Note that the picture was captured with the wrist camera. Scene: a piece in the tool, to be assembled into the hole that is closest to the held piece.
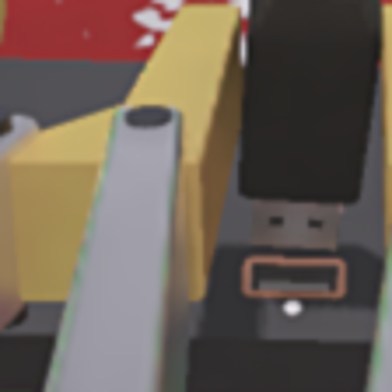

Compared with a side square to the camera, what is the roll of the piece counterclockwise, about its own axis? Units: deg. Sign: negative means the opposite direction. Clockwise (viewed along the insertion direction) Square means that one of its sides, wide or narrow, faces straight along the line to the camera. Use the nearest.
2
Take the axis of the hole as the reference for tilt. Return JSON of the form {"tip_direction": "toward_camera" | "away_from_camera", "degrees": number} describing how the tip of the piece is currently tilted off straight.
{"tip_direction": "away_from_camera", "degrees": 2}
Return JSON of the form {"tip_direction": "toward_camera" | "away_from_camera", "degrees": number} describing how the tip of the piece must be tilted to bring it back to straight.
{"tip_direction": "toward_camera", "degrees": 2}
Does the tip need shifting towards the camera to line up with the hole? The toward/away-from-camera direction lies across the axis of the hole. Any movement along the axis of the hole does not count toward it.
Yes
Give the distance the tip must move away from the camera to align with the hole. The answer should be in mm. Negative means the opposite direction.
-3.3
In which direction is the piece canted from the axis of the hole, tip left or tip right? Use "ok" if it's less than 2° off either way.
Left
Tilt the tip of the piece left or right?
Right
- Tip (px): [293, 234]
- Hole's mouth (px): [294, 277]
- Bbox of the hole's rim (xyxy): [248, 262, 338, 292]
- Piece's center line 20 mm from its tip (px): [303, 140]
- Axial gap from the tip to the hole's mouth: 5.3 mm
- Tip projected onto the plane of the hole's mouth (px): [293, 258]
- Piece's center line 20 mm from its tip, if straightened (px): [294, 135]
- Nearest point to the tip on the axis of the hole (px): [294, 253]
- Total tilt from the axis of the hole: 4°
